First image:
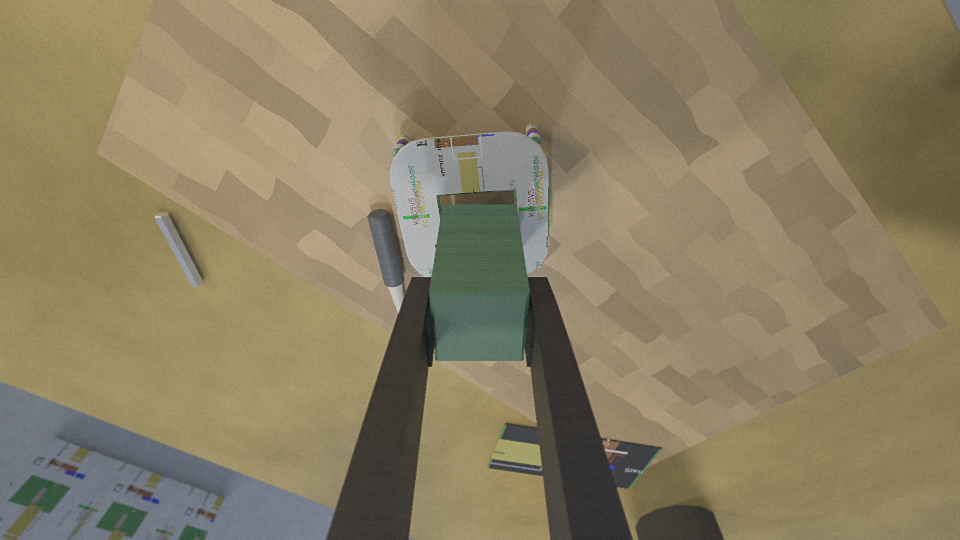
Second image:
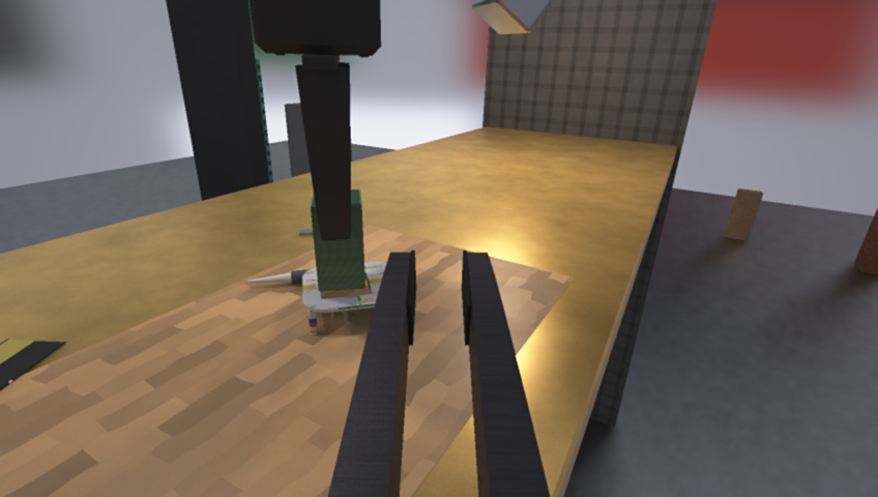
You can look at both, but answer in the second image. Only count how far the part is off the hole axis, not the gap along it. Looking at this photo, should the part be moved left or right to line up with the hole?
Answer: It should be moved right.
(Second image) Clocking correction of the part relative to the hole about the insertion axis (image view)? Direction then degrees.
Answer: CCW 5.3 deg
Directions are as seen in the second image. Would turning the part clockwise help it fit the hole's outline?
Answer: No.
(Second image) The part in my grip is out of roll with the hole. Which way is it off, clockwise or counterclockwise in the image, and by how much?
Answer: Clockwise, by 5.3°.
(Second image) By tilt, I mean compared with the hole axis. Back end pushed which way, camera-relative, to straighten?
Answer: Away from the camera.
